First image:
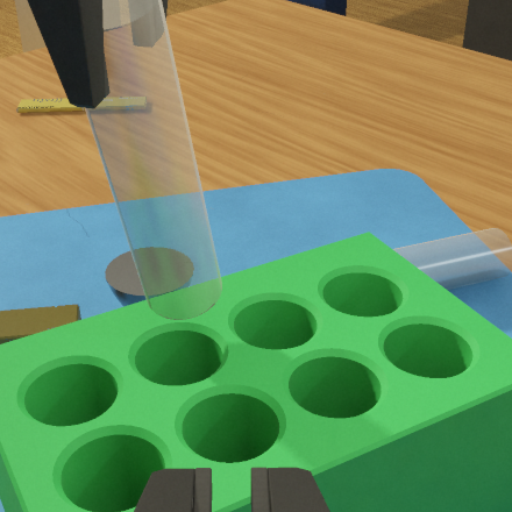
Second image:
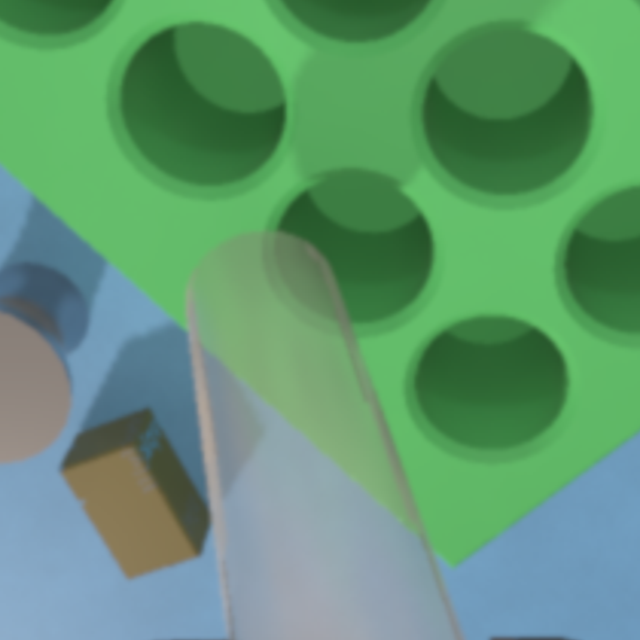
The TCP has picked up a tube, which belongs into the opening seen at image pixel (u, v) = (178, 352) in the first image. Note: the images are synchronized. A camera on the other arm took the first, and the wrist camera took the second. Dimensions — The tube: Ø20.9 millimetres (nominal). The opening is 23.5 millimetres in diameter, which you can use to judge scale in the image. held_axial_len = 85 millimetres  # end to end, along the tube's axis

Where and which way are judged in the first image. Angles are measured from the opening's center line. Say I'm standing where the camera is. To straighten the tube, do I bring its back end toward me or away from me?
Away

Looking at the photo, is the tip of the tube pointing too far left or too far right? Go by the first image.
It's pointing too far right.

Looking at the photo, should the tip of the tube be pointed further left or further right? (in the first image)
It should be pointed further left.

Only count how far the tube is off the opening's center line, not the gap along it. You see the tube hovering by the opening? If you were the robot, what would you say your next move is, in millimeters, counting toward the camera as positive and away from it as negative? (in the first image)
+12 mm

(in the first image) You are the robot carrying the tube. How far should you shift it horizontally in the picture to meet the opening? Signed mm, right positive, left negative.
-3 mm

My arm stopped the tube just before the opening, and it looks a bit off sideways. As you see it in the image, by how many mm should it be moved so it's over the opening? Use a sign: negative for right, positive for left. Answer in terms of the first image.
+3 mm

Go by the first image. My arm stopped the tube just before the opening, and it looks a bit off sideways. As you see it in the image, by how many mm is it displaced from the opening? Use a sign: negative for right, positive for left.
-3 mm
